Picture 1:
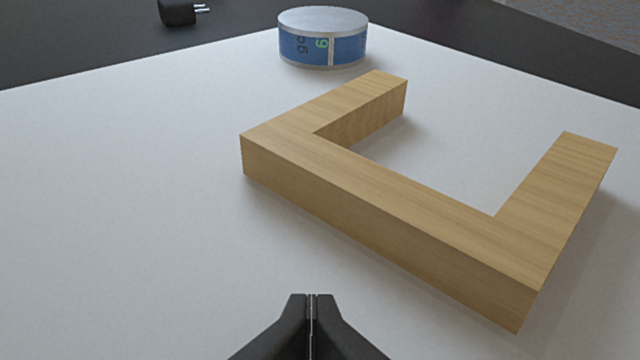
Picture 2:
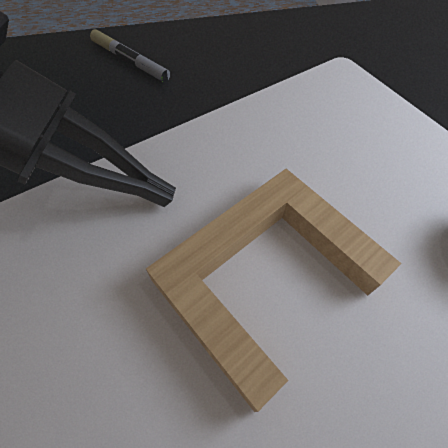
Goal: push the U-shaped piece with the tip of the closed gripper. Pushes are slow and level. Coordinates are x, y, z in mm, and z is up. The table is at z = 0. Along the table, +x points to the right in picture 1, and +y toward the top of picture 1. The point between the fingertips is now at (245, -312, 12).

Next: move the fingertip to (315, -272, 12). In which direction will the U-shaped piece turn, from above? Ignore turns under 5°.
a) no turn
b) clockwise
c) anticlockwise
c

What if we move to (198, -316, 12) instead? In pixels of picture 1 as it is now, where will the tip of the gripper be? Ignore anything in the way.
(186, 323)
